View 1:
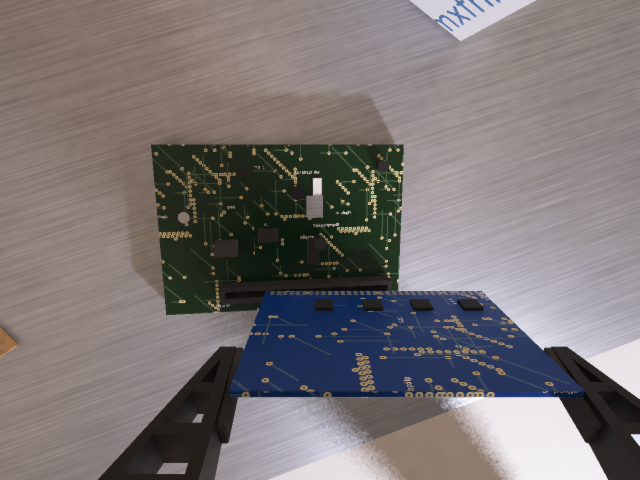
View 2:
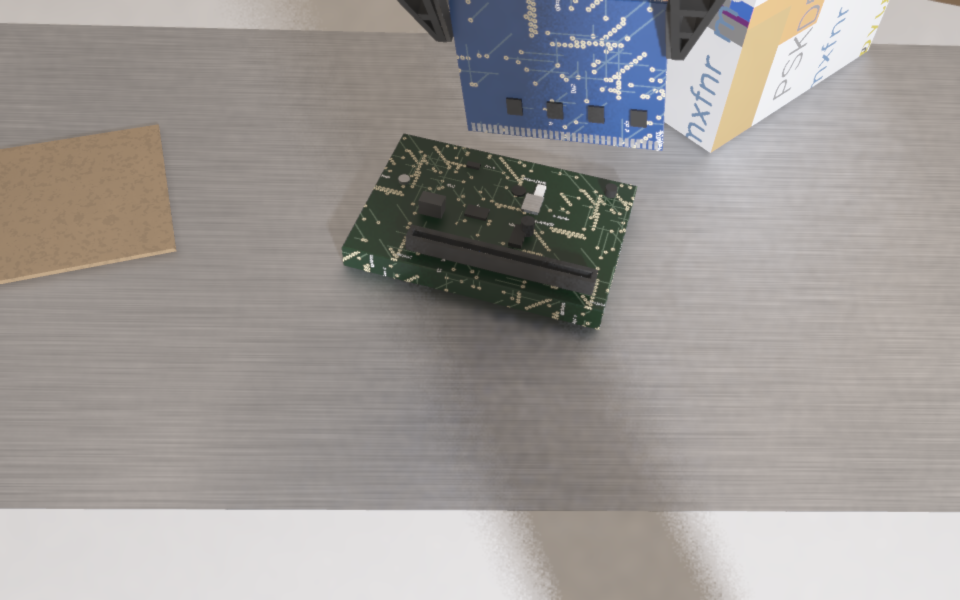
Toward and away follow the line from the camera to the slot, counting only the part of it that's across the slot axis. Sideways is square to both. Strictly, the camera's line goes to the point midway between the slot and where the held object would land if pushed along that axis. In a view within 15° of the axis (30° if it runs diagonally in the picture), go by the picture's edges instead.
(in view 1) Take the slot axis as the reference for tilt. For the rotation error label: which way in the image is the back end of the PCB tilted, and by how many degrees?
Left, 8°
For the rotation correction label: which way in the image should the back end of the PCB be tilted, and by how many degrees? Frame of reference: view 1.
Right, 8°
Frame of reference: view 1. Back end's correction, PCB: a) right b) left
a
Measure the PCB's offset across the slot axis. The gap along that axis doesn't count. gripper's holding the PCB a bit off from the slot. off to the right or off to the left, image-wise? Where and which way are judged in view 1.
to the right
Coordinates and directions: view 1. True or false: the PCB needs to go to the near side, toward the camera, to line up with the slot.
False
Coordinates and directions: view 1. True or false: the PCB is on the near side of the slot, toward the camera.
True
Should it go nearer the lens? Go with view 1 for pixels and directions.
No
